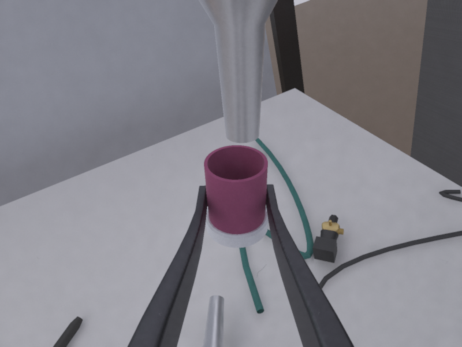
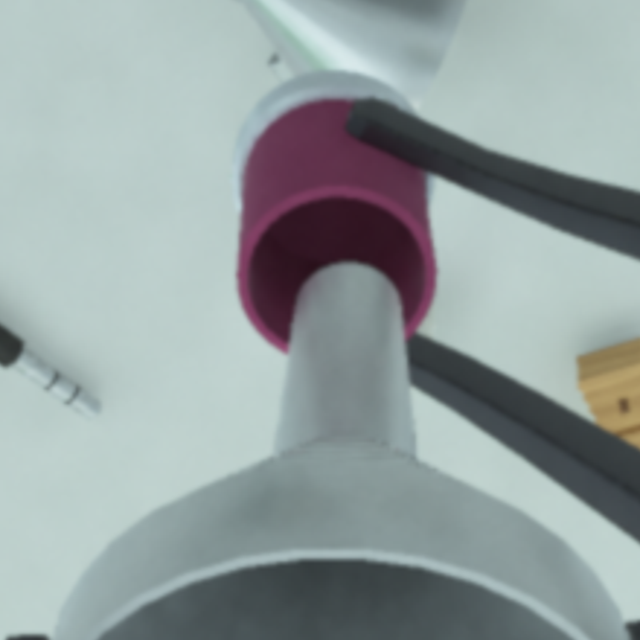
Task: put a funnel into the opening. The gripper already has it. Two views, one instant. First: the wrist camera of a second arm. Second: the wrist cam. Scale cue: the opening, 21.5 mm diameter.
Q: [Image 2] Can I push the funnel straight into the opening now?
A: Yes. It's lined up and straight, so push it straight in.
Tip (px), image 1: (242, 134)
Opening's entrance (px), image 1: (235, 162)
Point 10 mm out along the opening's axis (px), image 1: (235, 139)
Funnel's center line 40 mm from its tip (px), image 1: (239, 8)
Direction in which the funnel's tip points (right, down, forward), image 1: [0.05, 0.82, 0.57]
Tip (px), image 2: (348, 310)
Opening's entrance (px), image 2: (336, 279)
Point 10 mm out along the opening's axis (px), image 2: (338, 320)
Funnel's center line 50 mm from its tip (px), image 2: (341, 589)
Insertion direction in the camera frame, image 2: [0.01, -0.60, 0.80]
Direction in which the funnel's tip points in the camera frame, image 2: [0.05, -0.60, 0.80]
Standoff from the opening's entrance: 11.8 mm
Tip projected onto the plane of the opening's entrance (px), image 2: (345, 262)
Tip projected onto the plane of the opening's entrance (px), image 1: (242, 162)
